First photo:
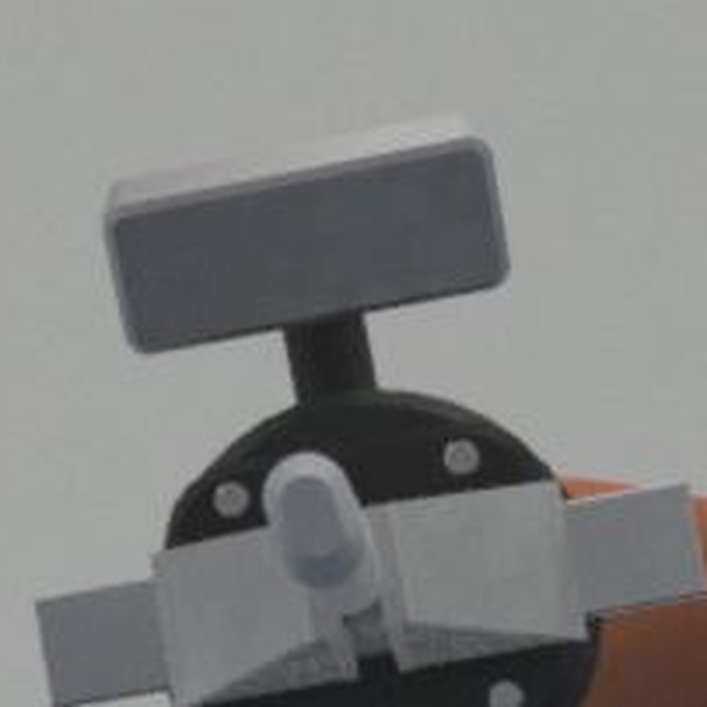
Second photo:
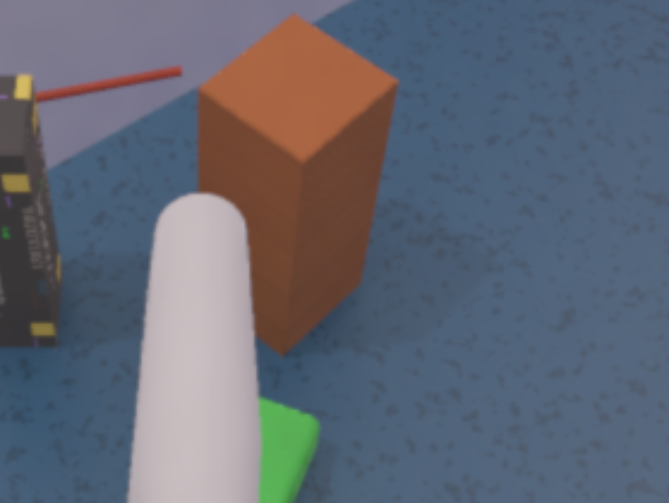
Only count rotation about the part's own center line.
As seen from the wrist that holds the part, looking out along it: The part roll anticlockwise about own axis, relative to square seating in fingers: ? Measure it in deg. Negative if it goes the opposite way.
-7
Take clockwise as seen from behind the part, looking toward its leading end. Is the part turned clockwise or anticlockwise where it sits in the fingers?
clockwise
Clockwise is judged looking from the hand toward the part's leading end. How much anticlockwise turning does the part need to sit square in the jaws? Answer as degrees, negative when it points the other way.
7
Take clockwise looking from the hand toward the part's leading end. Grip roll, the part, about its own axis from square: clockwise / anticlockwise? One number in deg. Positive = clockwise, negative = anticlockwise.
7
